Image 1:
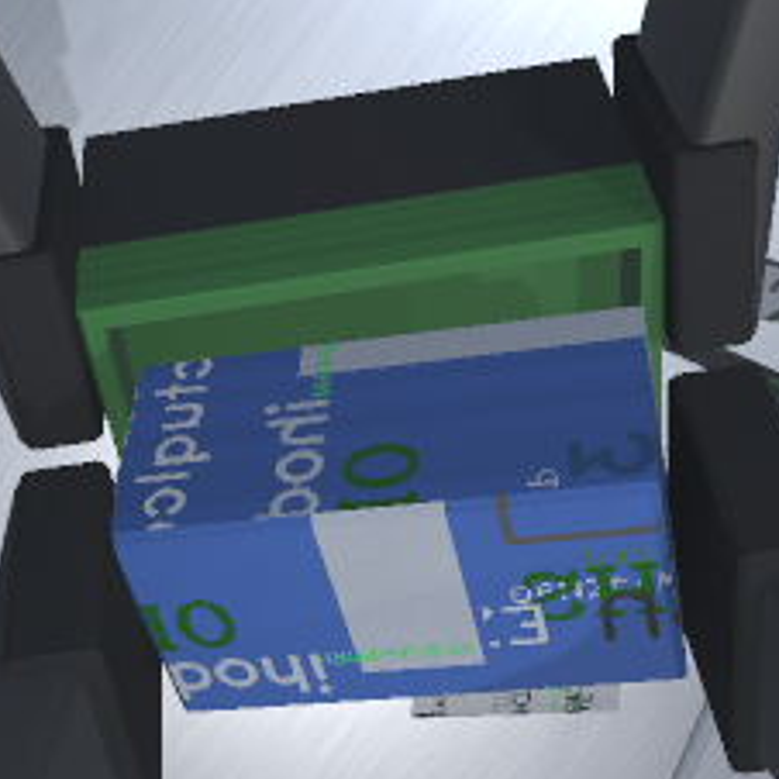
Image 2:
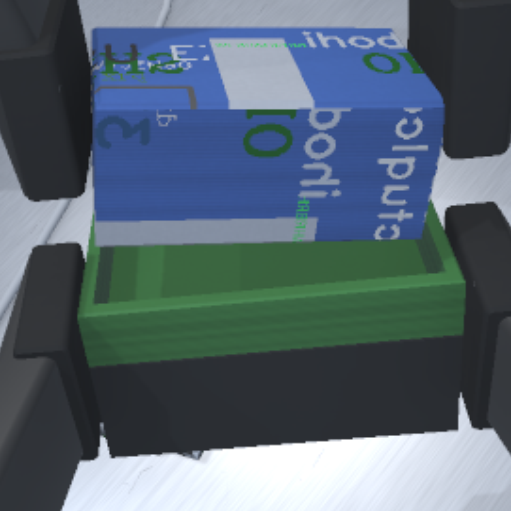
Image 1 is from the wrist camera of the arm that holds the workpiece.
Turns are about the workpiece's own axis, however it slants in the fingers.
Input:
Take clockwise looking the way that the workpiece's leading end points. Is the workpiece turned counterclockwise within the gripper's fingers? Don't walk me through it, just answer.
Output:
Yes
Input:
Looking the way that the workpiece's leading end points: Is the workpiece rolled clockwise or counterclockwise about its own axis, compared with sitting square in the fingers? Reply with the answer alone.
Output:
Counterclockwise
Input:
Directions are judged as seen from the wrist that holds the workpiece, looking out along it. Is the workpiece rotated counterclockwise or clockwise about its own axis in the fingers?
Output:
Counterclockwise
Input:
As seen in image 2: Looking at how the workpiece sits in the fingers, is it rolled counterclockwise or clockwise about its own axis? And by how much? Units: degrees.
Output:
6° counterclockwise
